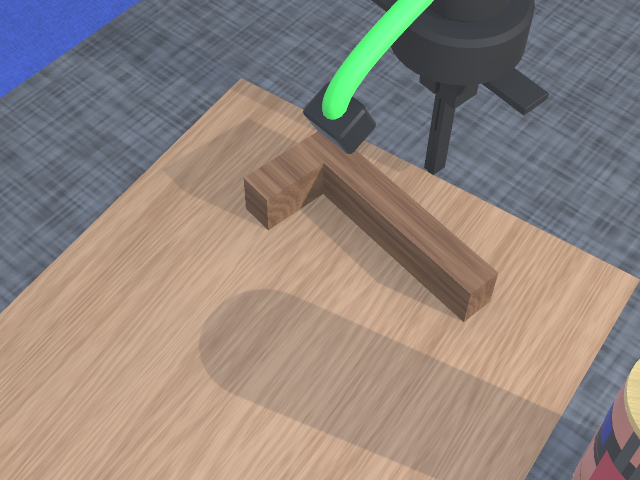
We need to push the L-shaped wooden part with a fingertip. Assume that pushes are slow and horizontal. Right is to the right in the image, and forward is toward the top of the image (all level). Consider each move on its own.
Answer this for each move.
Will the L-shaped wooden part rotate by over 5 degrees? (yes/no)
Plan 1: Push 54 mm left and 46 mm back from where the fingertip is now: no
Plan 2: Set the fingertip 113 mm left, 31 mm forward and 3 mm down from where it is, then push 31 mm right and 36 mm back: no
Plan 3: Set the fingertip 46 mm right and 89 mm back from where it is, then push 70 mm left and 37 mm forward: yes
